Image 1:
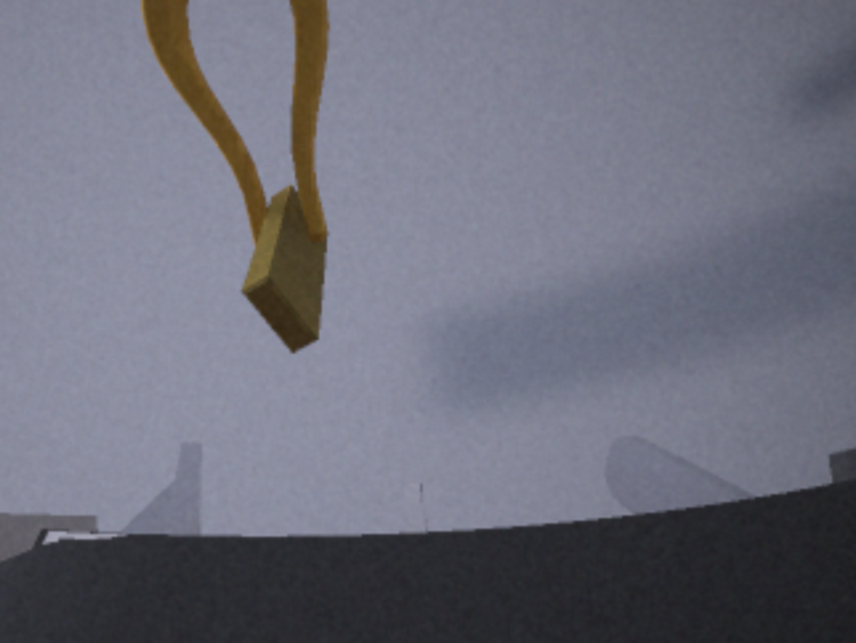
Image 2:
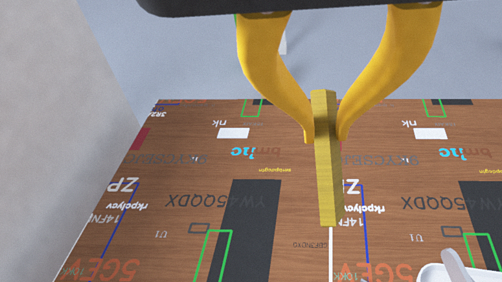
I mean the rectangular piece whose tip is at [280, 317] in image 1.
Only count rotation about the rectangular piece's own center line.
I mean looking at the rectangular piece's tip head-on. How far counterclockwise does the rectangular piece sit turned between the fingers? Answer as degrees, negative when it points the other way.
20
